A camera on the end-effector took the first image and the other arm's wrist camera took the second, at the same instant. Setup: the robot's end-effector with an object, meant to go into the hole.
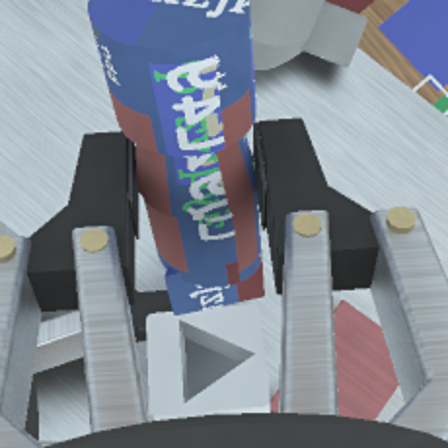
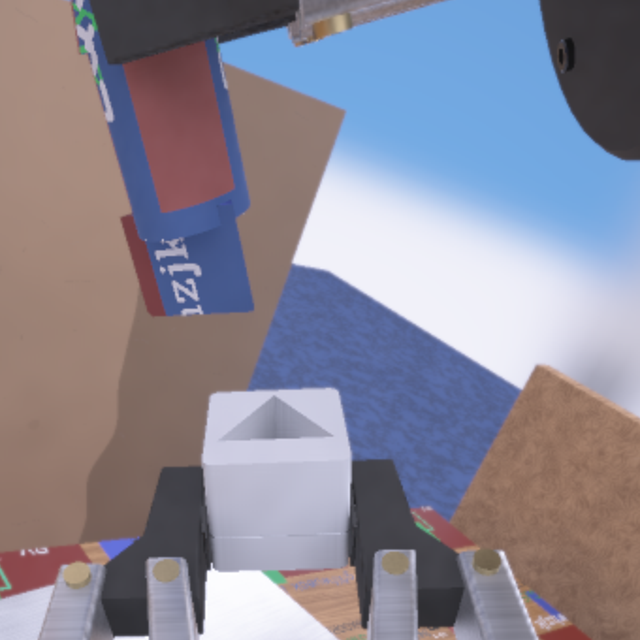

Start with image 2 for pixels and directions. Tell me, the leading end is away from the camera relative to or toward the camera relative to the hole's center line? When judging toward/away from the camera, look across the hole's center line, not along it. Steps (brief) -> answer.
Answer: Image 2: leading end at [215, 301], hole at [275, 423]
Image 1: leading end at [214, 285], hole at [206, 358]
Let g be the gap along the axis, d the offset away from image 2's camera, and s the offset to the right in image 2
s ≈ -9.8 mm
In image 2 it looks 22.1 mm out along the axis: 0.89 g + 0.46 d + 0.02 s = 22.1
In image 1 it looks 6.0 mm across the axis (right is positive): 0.99 d - 0.13 s = 6.0
Solving: g = 22.6 mm, d = 4.8 mm
So: Away
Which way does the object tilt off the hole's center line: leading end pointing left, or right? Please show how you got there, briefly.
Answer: Leading end at [215, 301]
30 mm back along its center line: [171, 118]
If it were straight, that would be at [200, 113]
The difference has a component of 29.7 px left
At about 6.37 px/mm, that's 29.7 / 6.37 = 4.7 mm
Its back end leans asin(4.7 / 30) = 9° that way, so its leading end points right
So: Right
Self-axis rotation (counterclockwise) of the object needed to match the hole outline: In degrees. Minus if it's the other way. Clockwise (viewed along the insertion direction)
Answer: 23
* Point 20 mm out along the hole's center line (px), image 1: [199, 331]
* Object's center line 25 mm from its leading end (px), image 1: [204, 222]
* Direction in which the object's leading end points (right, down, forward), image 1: [0.11, 0.64, 0.76]
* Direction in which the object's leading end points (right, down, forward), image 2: [0.20, 0.81, 0.55]
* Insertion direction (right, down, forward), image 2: [0.04, 0.84, 0.55]
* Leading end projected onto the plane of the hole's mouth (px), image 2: [223, 414]
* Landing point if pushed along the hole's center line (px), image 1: [220, 318]
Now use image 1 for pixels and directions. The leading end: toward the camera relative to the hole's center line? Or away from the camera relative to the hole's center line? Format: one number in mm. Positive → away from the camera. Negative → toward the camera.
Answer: 9.4
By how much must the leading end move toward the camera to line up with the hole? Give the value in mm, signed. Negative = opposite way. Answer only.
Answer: 9.4
